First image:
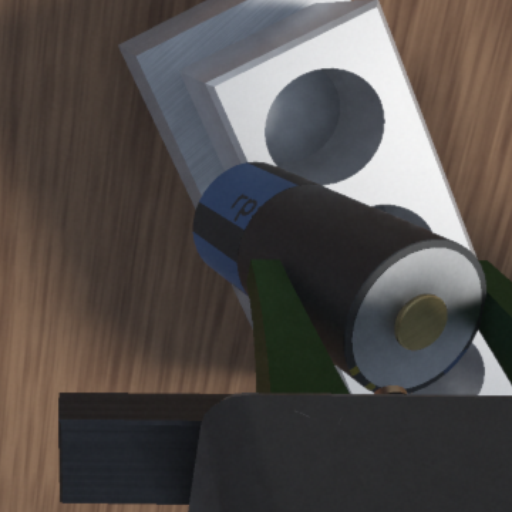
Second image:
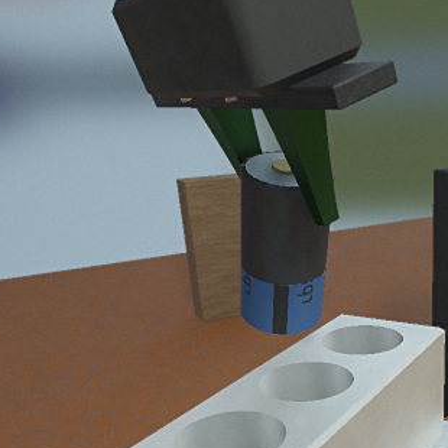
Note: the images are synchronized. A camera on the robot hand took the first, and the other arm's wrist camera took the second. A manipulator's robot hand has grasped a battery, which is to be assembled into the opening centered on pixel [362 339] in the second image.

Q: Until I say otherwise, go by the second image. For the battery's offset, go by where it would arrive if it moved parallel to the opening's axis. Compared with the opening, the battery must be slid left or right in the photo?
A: Right
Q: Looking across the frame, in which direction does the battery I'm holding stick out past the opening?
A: To the left.
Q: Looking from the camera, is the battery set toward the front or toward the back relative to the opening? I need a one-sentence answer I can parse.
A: It is set toward the back.
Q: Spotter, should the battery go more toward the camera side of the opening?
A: Yes
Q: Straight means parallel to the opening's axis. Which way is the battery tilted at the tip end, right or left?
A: Left
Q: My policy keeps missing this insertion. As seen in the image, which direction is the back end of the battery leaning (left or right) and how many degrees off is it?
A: Right, 7 degrees
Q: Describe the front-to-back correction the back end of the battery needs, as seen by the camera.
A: Leaning away from the camera
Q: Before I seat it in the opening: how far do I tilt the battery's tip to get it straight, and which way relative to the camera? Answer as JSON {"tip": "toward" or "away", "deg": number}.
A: {"tip": "toward", "deg": 16}
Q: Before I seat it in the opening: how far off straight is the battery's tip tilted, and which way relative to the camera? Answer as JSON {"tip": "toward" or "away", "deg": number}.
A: {"tip": "away", "deg": 16}
